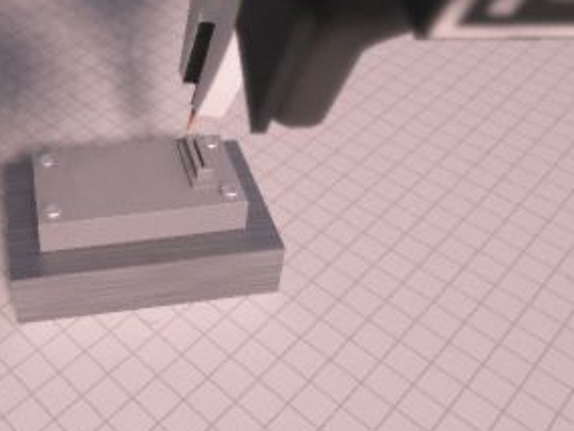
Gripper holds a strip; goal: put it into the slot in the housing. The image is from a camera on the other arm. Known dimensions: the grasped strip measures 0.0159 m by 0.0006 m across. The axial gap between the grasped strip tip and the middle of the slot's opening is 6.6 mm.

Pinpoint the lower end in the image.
(192, 122)
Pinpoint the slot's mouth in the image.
(198, 151)
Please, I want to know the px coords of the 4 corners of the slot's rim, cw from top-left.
(191, 137), (194, 136), (205, 165), (201, 166)
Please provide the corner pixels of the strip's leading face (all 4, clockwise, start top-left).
(197, 111), (198, 112), (187, 134), (185, 133)
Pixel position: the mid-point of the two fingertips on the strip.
(199, 94)
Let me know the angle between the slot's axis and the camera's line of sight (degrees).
49
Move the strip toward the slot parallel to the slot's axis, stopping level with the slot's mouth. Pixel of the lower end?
(191, 136)
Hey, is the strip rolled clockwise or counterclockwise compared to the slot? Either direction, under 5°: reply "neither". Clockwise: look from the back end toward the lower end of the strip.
clockwise
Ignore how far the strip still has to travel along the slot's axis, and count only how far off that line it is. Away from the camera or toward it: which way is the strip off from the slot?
away
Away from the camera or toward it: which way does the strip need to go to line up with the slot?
toward
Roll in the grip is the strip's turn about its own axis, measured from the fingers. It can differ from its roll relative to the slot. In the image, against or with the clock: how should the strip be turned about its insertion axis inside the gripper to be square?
against the clock
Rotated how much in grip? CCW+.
-30°
